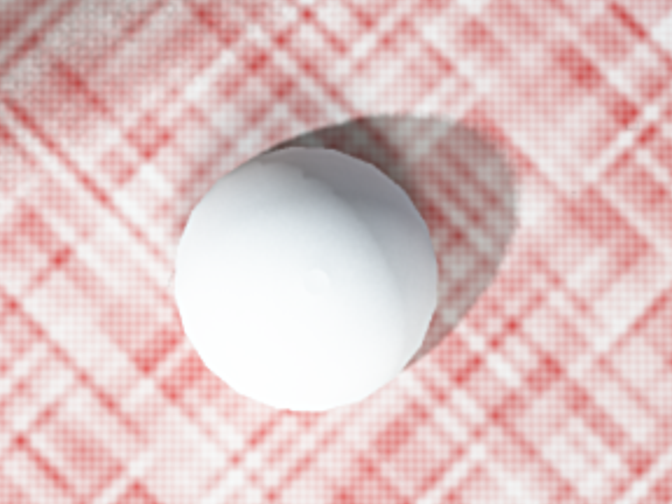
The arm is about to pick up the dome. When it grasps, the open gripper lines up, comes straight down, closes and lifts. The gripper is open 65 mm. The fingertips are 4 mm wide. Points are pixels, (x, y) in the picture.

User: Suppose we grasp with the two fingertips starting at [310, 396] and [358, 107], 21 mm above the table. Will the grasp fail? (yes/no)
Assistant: yes
